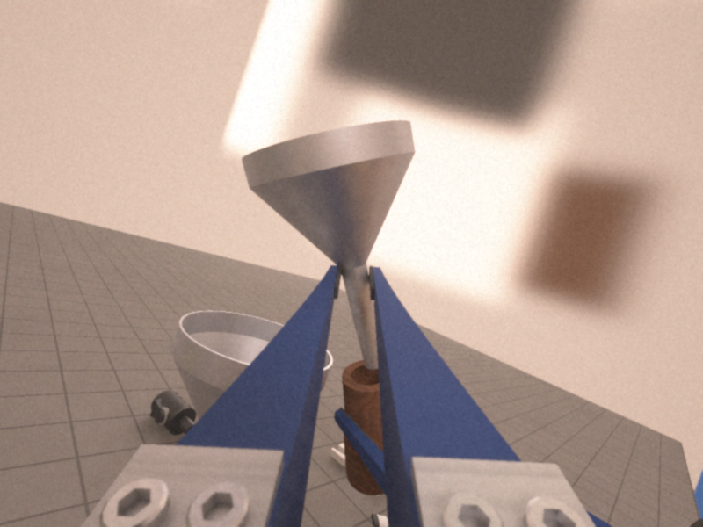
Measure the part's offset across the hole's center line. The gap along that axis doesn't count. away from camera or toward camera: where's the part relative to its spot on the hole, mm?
toward camera, 2.8 mm
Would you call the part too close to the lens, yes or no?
Yes
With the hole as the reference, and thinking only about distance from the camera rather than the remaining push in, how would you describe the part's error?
Closer to the camera than the target
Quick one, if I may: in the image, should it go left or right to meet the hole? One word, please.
left
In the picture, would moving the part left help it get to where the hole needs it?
Yes
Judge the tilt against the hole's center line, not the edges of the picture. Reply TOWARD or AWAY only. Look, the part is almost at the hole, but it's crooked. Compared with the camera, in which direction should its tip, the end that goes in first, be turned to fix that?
AWAY
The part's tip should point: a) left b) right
a
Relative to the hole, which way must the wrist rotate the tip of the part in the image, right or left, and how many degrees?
Left, 9 degrees
